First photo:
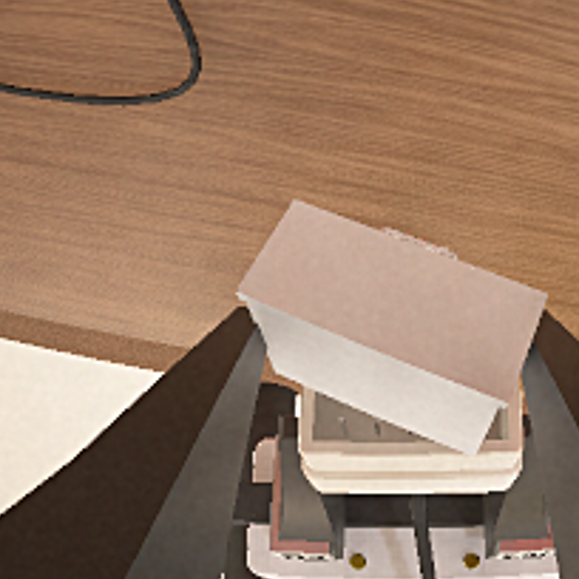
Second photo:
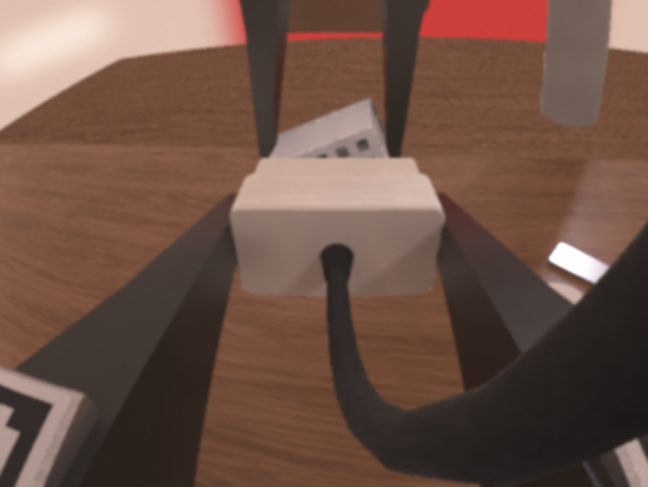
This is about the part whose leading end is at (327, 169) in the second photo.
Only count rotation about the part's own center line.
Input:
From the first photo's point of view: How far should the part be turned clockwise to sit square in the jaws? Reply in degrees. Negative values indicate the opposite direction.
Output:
-23
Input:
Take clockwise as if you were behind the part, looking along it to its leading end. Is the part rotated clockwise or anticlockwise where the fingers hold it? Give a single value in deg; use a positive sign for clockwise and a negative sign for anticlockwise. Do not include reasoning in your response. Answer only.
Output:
23
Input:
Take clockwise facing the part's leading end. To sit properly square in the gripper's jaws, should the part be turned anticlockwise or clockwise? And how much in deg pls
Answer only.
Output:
Clockwise, 23°
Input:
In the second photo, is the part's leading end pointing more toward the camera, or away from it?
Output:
Toward
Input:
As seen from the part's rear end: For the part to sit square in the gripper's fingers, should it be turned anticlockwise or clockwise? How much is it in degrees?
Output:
Anticlockwise, 23°
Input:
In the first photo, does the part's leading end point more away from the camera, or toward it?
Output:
Away
